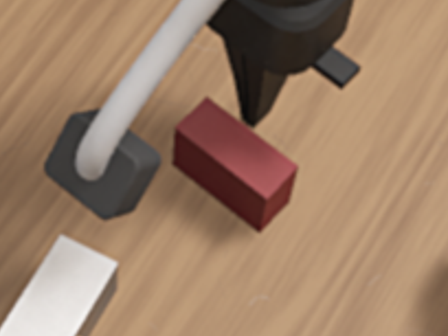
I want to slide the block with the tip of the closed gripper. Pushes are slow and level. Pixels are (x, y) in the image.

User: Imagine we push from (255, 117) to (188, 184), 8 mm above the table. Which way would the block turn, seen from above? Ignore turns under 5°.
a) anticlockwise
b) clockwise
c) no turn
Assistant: a
